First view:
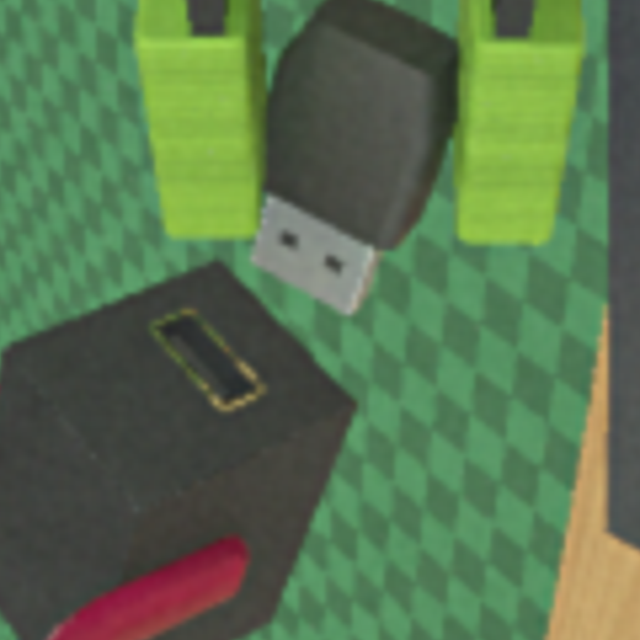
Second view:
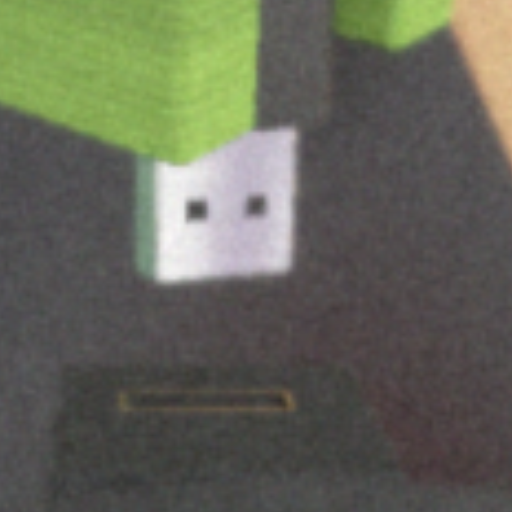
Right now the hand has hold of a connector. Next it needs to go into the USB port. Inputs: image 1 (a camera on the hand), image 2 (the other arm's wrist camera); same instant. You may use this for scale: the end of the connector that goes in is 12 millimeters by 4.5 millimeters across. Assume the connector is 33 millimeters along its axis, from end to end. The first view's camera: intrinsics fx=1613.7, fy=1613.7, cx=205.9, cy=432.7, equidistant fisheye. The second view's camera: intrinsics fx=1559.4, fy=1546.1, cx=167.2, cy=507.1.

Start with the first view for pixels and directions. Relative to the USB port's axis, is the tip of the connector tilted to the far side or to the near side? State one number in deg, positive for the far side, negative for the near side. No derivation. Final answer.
1
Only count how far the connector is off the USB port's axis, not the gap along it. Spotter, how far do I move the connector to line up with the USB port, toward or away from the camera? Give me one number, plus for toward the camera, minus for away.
+7.8 mm
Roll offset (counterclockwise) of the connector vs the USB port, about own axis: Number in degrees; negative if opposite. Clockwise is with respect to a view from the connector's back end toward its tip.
22
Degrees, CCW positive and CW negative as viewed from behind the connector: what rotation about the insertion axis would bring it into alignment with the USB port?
-22°
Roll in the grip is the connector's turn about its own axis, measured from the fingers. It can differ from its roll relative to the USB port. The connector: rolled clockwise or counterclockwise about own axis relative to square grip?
Clockwise
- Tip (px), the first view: (309, 278)
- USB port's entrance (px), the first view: (206, 358)
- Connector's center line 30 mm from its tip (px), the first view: (380, 53)
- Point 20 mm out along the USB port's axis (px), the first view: (245, 219)
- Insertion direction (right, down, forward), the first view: [-0.18, 0.63, 0.75]
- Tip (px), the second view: (213, 271)
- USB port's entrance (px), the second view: (205, 400)
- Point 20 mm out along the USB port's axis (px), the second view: (208, 140)
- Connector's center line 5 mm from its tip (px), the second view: (214, 211)
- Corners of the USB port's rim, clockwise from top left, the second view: (125, 392), (283, 391), (289, 409), (124, 410)
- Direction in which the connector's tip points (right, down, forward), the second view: [-0.01, 0.93, 0.37]
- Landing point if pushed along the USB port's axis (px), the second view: (212, 364)
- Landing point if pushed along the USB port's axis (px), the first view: (292, 329)
